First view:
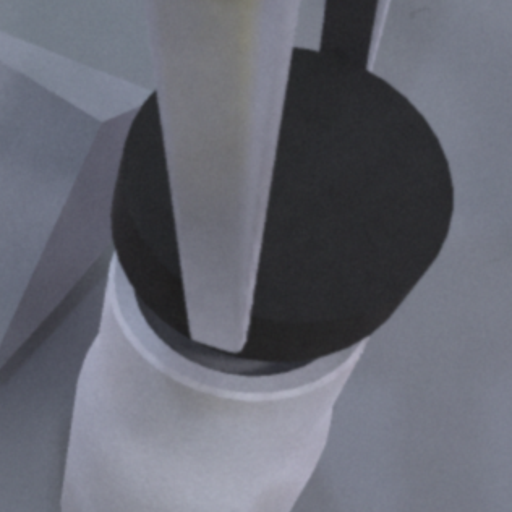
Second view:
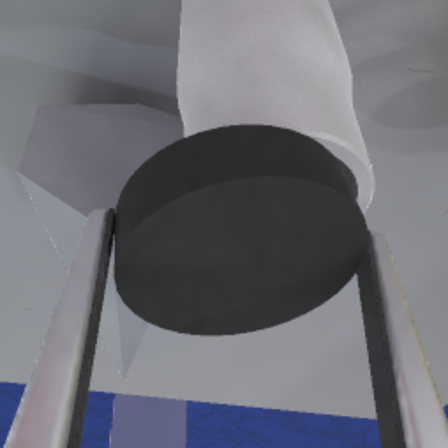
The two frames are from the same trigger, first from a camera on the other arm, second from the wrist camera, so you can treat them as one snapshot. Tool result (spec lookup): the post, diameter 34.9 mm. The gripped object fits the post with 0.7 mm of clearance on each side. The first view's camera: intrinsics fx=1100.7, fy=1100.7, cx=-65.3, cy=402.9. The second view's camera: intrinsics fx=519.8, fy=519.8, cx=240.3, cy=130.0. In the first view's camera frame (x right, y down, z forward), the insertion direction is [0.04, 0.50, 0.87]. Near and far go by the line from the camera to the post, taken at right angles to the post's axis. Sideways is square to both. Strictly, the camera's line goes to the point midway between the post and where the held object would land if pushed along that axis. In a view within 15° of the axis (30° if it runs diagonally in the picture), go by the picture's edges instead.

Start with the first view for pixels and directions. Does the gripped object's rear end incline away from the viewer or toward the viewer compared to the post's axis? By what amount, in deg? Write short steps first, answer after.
Leading end at (262, 225)
10 mm back along its center line: (282, 183)
If it were straight, that would be at (280, 174)
The difference has a component of 6.9 px toward the viewer
At about 6.04 px/mm, that's 6.9 / 6.04 = 1.1 mm
Its rear end leans asin(1.1 / 10) = 6° that way, so its leading end points away from the viewer
Answer: 6° toward

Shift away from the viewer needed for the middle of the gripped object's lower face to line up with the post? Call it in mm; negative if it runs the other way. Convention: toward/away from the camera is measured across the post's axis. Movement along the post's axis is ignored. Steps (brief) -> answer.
The first view: leading end at (262, 225), post at (241, 284)
The second view: leading end at (233, 213), post at (278, 201)
Let g be the gap along the axis, d the offset away from the first view's camera, and s the offset to the right in the first view
s ≈ 0.1 mm
In the first view it looks 8.2 mm out along the axis: 0.61 g + 0.79 d = 8.2
In the second view it looks 1.1 mm out along the axis: 0.78 g - 0.12 d - 0.61 s = 1.1
Solving: g = 2.8 mm, d = 8.3 mm
Answer: -8.3

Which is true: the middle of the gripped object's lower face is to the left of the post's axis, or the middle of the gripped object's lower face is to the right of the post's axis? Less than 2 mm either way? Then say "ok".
ok

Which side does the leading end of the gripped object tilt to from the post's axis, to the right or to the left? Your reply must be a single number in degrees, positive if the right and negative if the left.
-4

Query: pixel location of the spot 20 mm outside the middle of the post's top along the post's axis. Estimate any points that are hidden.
(276, 182)

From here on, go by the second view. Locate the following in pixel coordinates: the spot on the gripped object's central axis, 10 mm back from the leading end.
(243, 260)

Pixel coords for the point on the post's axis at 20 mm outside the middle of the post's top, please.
(292, 304)

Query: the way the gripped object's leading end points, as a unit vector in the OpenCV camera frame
[-0.17, -0.64, 0.75]

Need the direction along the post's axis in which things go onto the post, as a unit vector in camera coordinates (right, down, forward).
[-0.05, -0.69, 0.73]

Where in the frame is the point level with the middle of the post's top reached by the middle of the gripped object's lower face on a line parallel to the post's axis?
(233, 200)

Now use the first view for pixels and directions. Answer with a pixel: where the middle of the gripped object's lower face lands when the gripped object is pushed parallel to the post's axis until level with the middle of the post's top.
(258, 238)

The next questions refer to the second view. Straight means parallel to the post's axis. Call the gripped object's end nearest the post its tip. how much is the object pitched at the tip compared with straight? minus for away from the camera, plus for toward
-3°
